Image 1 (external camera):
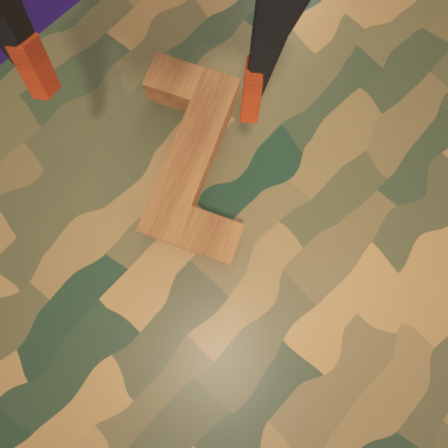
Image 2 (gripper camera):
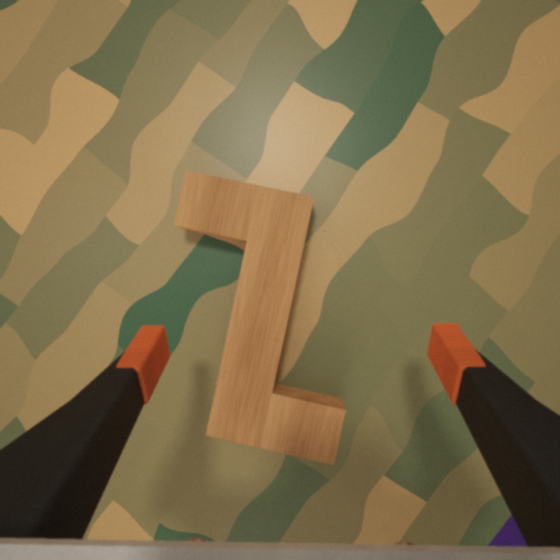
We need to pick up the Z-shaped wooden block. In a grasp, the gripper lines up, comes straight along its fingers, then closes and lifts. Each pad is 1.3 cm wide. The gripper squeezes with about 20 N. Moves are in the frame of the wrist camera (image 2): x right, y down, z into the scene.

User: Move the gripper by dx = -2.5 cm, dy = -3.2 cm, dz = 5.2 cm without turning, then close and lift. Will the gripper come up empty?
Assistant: No

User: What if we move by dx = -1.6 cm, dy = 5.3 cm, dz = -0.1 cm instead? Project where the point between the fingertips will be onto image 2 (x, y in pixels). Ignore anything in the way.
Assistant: (256, 477)

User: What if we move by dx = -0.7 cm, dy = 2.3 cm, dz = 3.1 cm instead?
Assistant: (279, 378)
